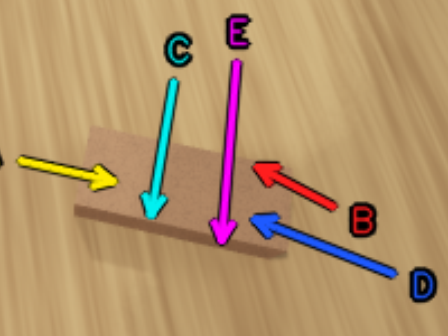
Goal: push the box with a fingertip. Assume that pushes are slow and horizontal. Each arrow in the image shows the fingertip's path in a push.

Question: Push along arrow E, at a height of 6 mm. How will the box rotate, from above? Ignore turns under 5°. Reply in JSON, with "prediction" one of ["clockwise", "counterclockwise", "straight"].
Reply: {"prediction": "clockwise"}
